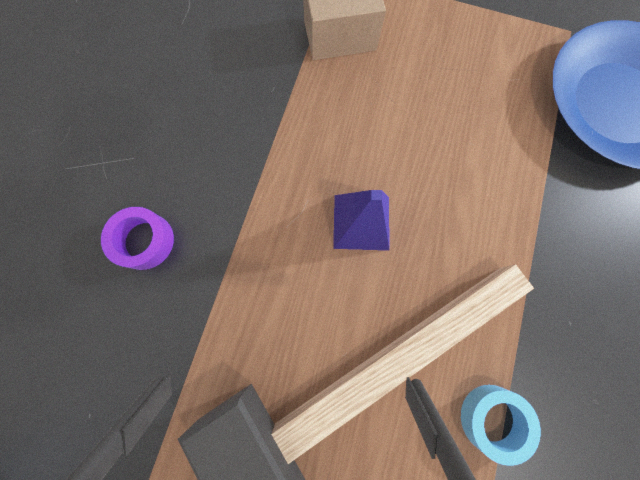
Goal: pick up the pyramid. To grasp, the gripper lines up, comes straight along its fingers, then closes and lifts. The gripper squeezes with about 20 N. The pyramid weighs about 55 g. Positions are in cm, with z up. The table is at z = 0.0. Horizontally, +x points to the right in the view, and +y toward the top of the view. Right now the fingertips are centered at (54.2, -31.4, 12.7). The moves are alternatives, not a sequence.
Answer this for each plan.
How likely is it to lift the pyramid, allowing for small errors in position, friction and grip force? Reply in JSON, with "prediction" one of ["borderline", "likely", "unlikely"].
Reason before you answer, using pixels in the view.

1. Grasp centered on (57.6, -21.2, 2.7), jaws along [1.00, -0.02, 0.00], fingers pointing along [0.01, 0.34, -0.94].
Open fingertips: (283, 215) and (407, 217)
Their height above the table: 2.7 cm
Way in: clear.
The fingers overlap it by 2.8 cm from their tips.
Width at the pads: 3.2 cm
Once gripped, the pads press on it about 15° from head-on.
Weight: about 55 g
Center of mass: (365, 215)
The pads can hold that.
Answer: {"prediction": "likely"}

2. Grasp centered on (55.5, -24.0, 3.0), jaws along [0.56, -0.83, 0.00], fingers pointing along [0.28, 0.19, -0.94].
Open fingertips: (283, 199) and (356, 305)
Their height above the table: 3.0 cm
Way in: clear.
Between the pads: nothing. They close 3.0 cm to the side of it.
Answer: {"prediction": "unlikely"}

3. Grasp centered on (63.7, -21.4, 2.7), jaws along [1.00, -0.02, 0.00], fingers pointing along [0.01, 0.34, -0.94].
Open fingertips: (361, 218) and (485, 220)
Their height above the table: 2.7 cm
Way in: a finger hits the pyramid at (366, 214).
Answer: {"prediction": "unlikely"}
